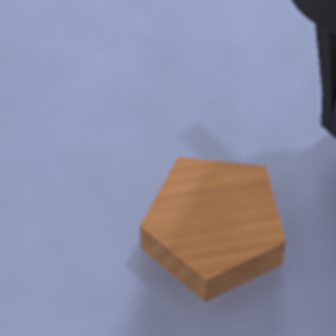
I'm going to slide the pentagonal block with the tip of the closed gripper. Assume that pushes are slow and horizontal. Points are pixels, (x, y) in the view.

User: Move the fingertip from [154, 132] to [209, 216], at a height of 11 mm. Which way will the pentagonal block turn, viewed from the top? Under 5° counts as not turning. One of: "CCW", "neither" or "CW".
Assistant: neither
